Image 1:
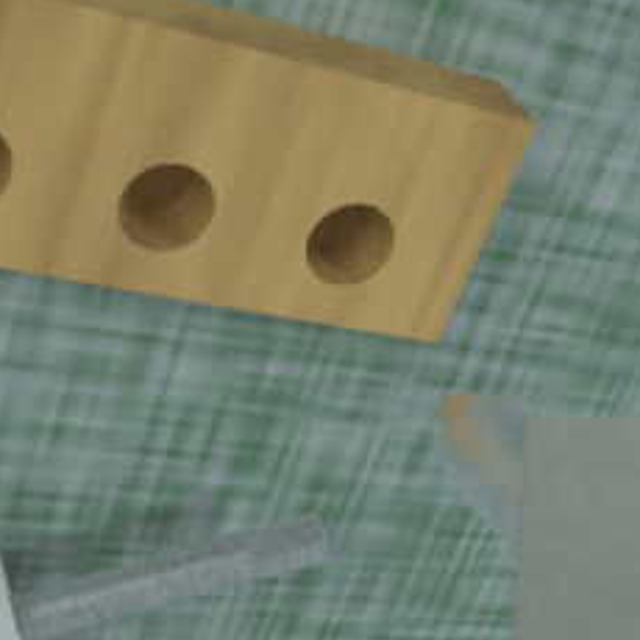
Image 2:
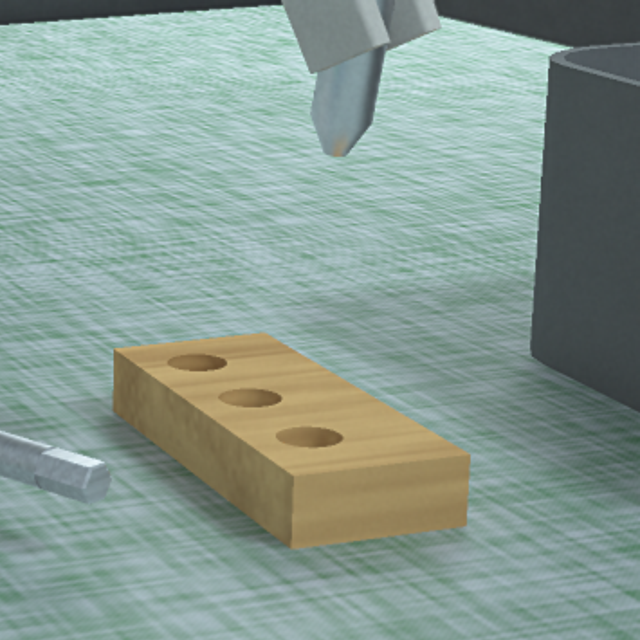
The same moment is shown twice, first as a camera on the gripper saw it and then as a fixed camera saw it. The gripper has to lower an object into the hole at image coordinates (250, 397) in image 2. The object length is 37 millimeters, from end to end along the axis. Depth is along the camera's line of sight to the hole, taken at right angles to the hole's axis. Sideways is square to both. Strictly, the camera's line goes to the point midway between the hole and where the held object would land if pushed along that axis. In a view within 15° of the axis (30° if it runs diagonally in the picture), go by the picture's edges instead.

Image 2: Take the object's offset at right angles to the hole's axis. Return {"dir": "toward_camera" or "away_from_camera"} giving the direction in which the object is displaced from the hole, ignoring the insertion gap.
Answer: {"dir": "toward_camera"}

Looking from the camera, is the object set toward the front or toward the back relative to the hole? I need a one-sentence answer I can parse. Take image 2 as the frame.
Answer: It is set toward the front.

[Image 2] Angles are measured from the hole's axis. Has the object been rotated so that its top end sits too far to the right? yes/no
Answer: yes

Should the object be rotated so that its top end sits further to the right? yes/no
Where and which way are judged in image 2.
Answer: no

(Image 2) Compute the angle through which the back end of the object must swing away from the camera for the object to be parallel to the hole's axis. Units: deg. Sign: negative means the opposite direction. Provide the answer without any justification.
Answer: 7

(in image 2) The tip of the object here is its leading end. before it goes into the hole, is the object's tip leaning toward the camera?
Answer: no
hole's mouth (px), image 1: [167, 208]
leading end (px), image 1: [455, 409]
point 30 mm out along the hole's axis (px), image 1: [240, 362]
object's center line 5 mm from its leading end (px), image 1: [486, 440]
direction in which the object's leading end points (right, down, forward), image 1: [-0.49, -0.52, 0.70]
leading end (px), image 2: [335, 153]
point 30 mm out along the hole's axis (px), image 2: [255, 220]
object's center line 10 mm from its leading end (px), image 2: [346, 90]
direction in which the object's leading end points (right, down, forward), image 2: [-0.08, 0.89, 0.44]
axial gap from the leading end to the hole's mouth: 43.2 mm
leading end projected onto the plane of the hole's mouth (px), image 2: [324, 419]
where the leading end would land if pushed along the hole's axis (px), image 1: [312, 183]

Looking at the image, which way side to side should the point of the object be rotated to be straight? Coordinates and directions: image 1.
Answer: Right

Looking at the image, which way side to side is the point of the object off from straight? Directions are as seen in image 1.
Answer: Left
